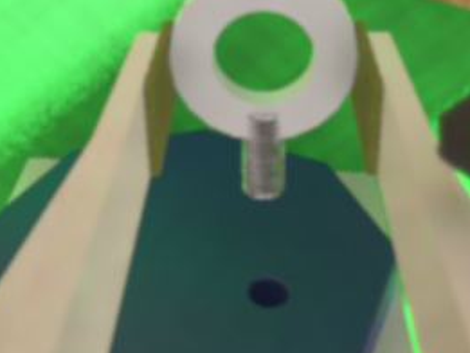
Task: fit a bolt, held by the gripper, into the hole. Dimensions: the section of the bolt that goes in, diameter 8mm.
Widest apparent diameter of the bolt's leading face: 40 px
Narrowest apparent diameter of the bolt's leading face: 23 px
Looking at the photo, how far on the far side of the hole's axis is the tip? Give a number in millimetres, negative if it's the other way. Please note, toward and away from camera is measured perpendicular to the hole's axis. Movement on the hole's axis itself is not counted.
+0.3
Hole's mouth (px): [268, 291]
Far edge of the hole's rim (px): [269, 277]
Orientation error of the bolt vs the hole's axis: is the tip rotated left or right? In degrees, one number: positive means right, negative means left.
+3
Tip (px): [263, 187]
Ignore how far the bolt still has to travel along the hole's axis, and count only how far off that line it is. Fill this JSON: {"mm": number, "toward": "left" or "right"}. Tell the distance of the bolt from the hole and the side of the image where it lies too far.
{"mm": 2.4, "toward": "left"}
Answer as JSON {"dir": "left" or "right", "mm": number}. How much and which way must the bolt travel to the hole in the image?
{"dir": "right", "mm": 2.4}
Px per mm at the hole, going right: 4.9
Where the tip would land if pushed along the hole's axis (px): [256, 289]
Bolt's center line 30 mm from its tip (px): [263, 42]
